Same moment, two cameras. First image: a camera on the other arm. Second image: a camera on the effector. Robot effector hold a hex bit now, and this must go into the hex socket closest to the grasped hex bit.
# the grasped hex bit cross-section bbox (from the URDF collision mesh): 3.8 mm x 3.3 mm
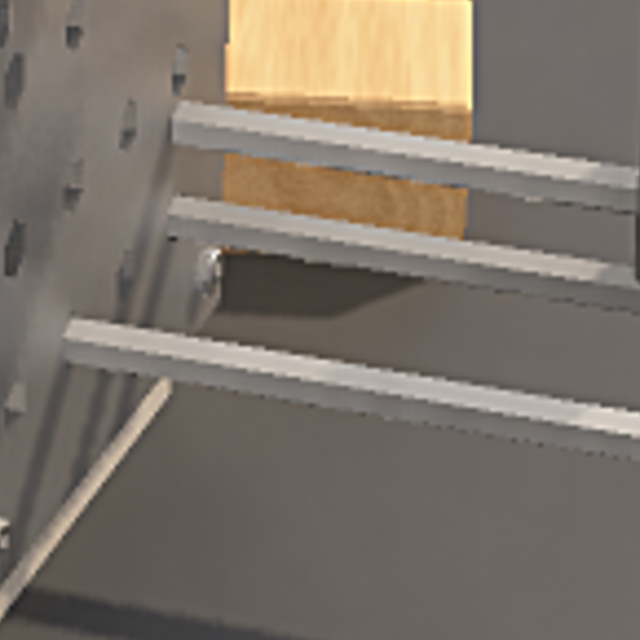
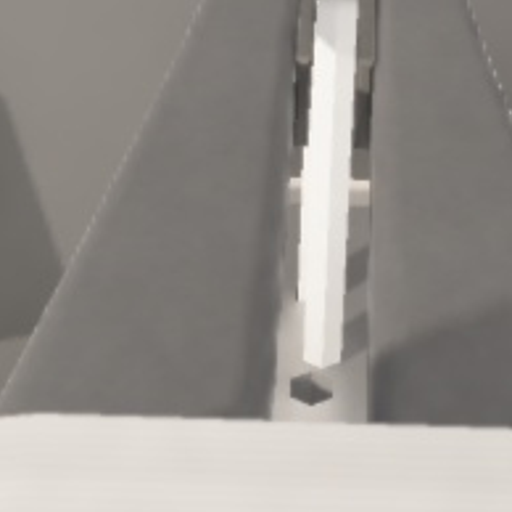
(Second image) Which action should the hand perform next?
Move the hex bit 0.9 mm left and 4.0 mm towards the camera. Then guide it straight in.
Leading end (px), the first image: (176, 122)
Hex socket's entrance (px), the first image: (179, 71)
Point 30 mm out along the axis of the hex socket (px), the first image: (553, 126)
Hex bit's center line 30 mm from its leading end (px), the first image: (549, 178)
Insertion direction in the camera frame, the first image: [-0.94, -0.18, 0.28]
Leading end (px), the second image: (322, 355)
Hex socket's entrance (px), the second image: (311, 388)
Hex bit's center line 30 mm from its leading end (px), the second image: (334, 77)
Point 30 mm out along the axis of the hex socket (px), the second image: (322, 106)
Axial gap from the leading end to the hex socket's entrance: 0.1 mm
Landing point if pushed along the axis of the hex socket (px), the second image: (322, 356)
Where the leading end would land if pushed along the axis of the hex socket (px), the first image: (174, 122)
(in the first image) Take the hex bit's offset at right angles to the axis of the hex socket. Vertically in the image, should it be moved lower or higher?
Higher
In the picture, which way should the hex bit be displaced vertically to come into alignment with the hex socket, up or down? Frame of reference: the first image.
Up
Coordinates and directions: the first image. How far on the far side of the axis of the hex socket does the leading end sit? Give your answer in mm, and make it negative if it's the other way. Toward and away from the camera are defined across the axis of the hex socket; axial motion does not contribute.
0.8
